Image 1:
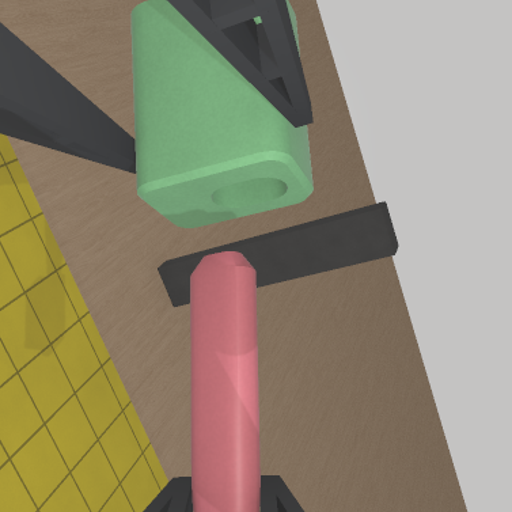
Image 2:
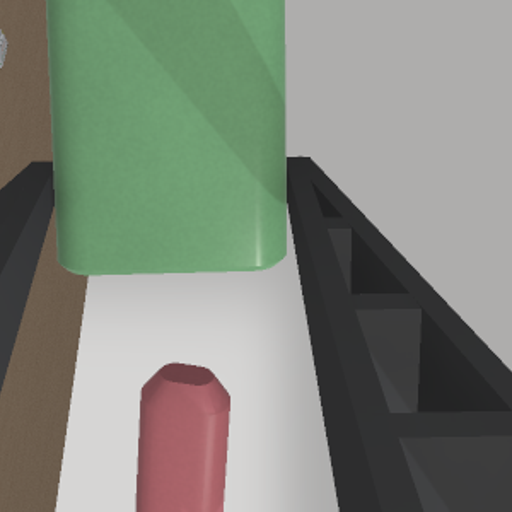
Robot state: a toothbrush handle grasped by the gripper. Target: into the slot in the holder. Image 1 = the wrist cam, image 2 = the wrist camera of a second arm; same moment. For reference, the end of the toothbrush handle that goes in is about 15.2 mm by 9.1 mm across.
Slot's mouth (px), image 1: (249, 193)
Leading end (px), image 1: (222, 256)
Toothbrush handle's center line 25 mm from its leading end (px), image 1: (224, 370)
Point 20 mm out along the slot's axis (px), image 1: (255, 273)
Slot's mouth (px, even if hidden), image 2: (204, 240)
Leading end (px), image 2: (186, 373)
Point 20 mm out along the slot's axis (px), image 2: (206, 347)
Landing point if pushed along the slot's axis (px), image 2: (184, 267)
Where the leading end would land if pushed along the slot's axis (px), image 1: (217, 178)
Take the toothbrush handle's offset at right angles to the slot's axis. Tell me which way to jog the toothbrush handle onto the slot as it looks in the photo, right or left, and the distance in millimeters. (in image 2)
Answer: Right, 4 millimeters
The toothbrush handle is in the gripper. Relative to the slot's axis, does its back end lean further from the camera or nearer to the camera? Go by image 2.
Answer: Further
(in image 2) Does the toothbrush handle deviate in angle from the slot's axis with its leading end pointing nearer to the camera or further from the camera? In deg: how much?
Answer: 3 deg nearer
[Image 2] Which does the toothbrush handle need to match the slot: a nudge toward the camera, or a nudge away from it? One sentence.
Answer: It needs a nudge away from the camera.
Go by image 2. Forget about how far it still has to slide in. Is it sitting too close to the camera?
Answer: Yes
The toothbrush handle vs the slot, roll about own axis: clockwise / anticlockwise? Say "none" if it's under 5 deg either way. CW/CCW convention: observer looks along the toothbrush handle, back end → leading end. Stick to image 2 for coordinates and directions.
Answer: Anticlockwise
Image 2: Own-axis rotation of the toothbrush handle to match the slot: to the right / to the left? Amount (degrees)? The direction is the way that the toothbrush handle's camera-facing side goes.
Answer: 11 deg right
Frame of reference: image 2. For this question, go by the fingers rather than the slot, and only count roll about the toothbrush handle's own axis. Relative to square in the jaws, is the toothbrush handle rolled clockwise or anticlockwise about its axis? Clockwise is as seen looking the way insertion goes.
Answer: Anticlockwise
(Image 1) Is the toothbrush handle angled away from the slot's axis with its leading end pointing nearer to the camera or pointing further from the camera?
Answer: Nearer
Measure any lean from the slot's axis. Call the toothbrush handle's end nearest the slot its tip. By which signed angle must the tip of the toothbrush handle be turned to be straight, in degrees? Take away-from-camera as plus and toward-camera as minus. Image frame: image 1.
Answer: +4°
